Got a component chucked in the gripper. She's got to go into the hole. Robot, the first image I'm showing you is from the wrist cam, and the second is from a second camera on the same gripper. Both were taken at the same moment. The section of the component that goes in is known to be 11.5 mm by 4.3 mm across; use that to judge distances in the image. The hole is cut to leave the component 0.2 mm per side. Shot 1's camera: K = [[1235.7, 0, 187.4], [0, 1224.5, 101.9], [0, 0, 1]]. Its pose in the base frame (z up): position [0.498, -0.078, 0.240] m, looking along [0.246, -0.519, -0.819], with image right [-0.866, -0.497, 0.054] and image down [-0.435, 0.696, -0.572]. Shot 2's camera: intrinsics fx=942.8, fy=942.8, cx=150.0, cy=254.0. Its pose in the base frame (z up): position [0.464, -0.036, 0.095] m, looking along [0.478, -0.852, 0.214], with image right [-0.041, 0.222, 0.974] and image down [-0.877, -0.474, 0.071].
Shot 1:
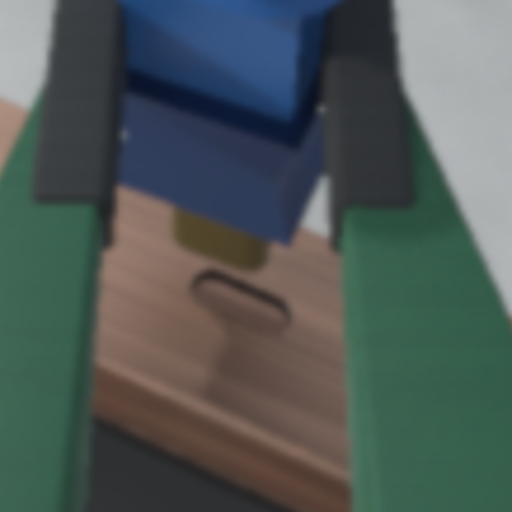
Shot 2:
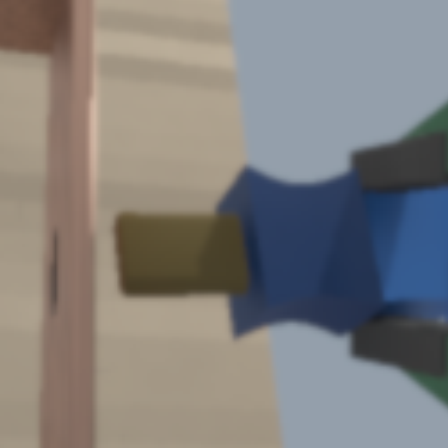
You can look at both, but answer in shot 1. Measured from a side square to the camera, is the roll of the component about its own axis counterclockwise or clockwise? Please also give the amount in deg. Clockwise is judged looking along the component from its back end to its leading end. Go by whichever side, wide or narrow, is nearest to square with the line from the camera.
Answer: clockwise, 23 degrees

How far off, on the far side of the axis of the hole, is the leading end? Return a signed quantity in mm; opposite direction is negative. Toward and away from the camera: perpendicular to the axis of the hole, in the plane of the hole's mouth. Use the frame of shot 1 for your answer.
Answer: 3.2

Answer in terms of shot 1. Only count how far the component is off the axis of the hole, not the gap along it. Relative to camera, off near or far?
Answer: Far

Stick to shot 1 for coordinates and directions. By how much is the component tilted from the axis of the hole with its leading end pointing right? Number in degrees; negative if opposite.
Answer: 5

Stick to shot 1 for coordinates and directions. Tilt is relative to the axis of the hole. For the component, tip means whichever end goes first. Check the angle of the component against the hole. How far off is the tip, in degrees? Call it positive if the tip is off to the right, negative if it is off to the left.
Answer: +5°

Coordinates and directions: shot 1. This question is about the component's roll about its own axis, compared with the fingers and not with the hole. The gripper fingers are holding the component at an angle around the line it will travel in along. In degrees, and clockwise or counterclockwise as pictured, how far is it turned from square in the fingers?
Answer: 23 degrees, clockwise

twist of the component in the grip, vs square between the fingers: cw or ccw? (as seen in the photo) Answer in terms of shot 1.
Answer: cw

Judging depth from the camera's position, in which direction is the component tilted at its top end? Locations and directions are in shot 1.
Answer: Away from the camera's position
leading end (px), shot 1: [221, 247]
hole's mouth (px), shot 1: [241, 300]
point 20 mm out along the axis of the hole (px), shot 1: [258, 214]
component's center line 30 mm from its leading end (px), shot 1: [222, 79]
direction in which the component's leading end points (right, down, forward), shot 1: [0.02, 0.62, 0.79]
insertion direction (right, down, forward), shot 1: [-0.05, 0.57, 0.82]
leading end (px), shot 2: [119, 254]
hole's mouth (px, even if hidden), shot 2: [77, 273]
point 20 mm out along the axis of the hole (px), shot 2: [231, 283]
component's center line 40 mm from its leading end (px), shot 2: [397, 254]
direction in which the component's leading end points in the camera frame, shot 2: [-0.96, 0.00, -0.27]
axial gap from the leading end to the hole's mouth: 5.8 mm
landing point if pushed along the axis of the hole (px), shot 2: [74, 250]
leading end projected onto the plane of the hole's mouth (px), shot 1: [217, 270]

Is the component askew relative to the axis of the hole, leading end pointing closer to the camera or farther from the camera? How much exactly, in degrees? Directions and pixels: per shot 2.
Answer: closer, 3 degrees

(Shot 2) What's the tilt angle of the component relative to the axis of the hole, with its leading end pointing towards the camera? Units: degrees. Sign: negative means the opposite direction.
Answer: 3
